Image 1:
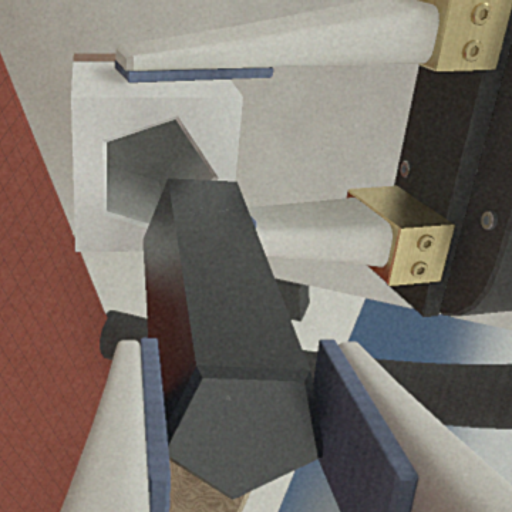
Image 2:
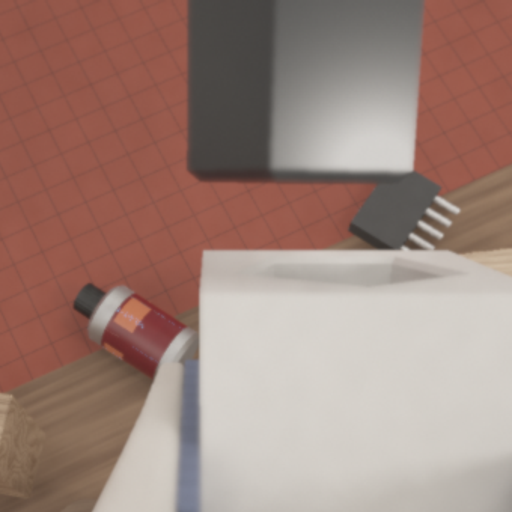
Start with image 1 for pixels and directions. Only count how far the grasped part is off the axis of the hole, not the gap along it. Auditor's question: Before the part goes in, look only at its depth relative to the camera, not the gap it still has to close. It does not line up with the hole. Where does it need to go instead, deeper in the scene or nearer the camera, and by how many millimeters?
Nearer the camera, 9 mm
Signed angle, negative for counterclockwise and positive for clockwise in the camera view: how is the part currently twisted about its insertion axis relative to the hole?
20°
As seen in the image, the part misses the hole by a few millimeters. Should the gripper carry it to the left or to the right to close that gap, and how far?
To the left, 7 mm
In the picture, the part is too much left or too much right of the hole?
Too much right
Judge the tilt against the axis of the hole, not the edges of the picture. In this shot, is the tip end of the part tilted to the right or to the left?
It's tilted to the right.
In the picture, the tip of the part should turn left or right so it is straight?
left
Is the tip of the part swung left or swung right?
It's swung right.
